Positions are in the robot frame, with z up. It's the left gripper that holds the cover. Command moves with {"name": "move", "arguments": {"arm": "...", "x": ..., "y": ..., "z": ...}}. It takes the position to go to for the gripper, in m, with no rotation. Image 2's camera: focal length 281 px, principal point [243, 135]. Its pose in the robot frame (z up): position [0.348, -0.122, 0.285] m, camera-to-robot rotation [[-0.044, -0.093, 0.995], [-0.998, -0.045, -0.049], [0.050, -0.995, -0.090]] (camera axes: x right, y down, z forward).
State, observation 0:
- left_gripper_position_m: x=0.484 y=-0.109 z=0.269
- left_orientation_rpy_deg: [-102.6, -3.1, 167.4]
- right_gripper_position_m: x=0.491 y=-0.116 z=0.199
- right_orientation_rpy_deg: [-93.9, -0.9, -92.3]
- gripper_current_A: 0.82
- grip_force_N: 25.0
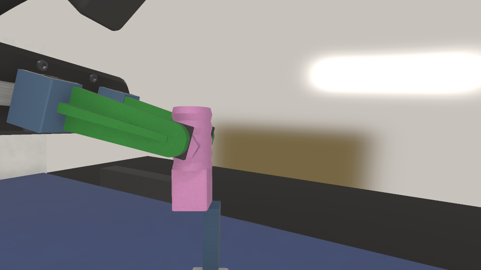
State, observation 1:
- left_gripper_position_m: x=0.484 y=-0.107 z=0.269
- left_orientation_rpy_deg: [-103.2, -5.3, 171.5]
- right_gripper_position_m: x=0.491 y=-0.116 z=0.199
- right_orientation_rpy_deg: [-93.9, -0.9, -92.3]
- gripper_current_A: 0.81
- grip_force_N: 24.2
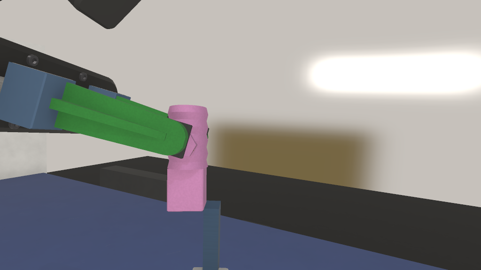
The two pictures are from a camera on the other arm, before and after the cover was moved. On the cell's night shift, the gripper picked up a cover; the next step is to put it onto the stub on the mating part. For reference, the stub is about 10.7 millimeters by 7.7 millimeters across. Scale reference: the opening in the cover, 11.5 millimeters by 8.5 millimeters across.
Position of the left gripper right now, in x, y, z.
x=0.484 y=-0.107 z=0.269
